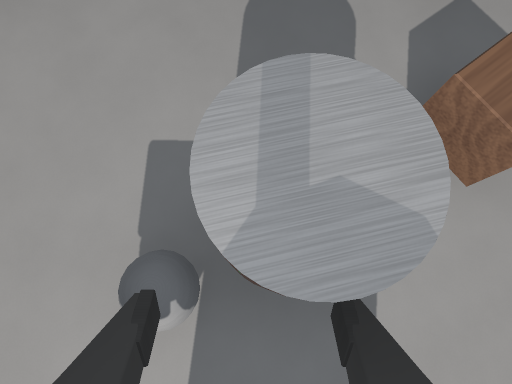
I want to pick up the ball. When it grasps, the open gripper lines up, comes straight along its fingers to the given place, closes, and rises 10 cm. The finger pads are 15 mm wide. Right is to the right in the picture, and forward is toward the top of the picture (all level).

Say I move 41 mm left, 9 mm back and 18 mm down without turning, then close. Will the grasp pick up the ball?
No.
